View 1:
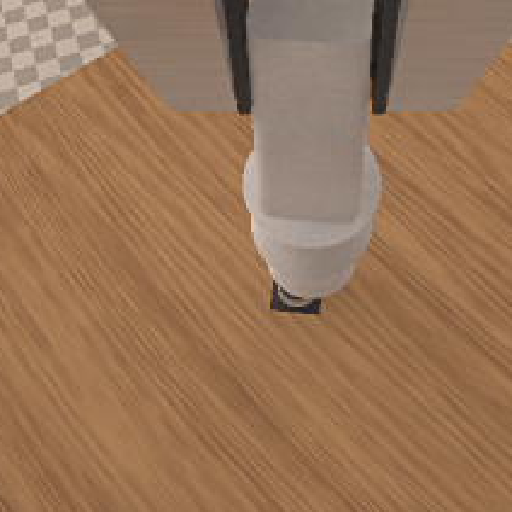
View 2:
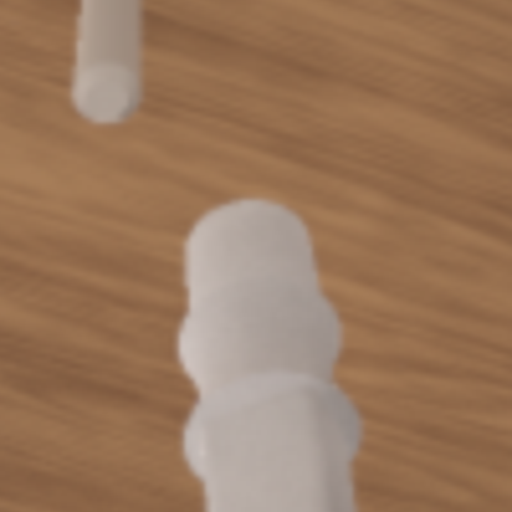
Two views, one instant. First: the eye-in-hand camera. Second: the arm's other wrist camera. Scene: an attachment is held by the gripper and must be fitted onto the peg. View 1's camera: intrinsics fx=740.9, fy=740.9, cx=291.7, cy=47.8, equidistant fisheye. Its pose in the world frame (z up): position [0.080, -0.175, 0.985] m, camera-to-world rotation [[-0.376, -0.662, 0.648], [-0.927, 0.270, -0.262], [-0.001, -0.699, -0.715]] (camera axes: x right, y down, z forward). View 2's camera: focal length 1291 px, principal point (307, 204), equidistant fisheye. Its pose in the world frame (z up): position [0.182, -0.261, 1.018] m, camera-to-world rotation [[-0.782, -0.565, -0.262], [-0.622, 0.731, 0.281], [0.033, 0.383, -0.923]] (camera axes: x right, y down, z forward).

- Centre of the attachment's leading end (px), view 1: (311, 256)
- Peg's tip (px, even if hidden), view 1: (287, 136)
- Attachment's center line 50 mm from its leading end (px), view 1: (311, 139)
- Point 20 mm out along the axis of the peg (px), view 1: (283, 88)
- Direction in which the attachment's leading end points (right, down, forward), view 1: [0.02, 0.54, 0.84]
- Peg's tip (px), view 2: (106, 99)
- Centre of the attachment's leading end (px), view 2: (248, 251)
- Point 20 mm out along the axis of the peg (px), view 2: (102, 183)
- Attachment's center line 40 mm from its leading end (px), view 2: (276, 462)
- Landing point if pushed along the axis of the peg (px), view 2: (246, 232)
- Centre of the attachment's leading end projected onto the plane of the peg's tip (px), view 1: (311, 262)
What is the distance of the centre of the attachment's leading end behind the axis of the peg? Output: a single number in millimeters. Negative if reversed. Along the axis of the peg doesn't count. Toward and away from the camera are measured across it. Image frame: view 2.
21
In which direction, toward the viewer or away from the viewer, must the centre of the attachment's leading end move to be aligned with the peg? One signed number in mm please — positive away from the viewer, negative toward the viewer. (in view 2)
-21
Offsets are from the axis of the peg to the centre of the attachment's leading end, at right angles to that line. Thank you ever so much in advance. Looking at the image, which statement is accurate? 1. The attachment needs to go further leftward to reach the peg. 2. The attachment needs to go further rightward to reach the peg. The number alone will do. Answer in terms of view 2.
1
